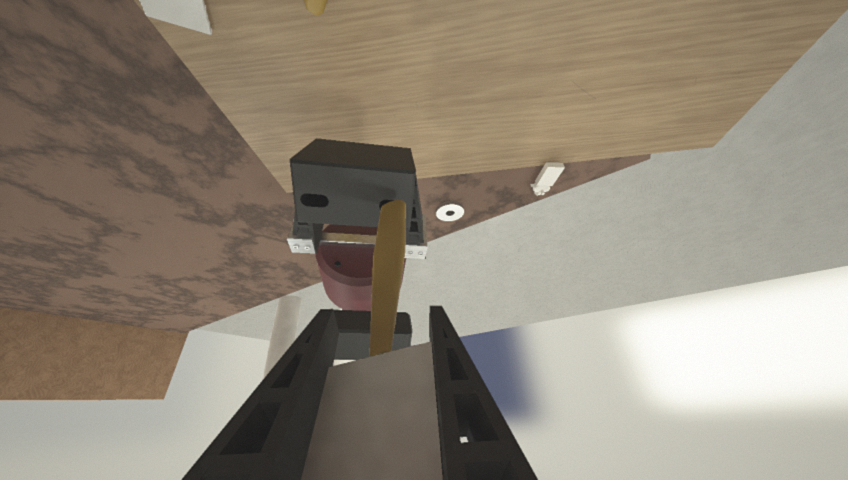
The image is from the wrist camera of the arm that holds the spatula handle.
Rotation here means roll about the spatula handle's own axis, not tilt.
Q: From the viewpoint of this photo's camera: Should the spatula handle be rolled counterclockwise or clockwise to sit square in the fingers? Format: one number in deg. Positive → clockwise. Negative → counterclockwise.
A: 19
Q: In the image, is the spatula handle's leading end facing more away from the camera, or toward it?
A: Away
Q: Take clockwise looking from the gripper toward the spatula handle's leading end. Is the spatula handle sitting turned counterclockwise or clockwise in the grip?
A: Counterclockwise
